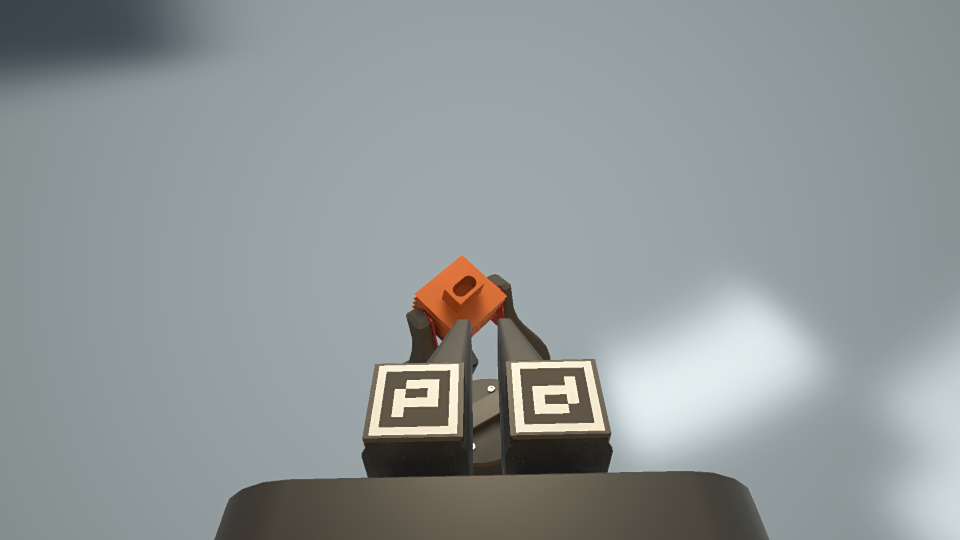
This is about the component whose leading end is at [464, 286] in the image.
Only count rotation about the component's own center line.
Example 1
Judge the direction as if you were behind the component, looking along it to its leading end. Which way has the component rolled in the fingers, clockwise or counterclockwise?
Clockwise
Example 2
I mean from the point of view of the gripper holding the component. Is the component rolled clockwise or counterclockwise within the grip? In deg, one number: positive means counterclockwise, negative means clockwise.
-16
